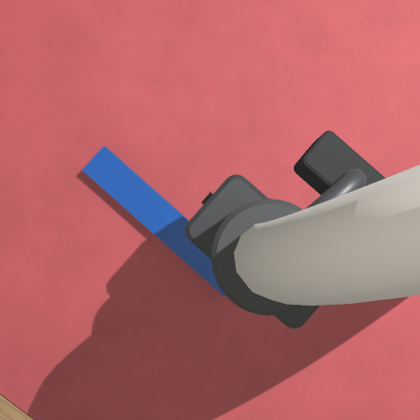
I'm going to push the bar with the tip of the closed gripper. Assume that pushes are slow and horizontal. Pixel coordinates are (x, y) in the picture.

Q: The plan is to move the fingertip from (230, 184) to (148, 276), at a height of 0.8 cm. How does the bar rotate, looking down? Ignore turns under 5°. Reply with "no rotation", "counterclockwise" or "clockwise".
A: clockwise
